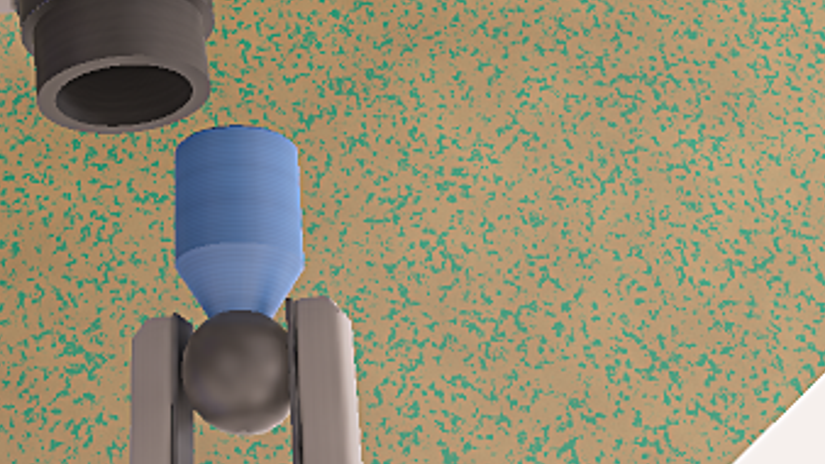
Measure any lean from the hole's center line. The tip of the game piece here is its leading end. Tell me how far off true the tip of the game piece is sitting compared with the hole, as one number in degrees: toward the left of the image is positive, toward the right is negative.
-6°
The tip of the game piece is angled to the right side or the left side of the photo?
It is angled to the right side.
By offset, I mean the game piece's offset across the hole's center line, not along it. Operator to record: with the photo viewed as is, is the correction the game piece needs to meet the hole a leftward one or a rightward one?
Leftward
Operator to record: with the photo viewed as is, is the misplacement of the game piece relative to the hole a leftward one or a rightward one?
Rightward
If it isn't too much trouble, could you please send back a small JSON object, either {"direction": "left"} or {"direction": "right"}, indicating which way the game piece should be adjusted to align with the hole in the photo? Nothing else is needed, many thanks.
{"direction": "left"}
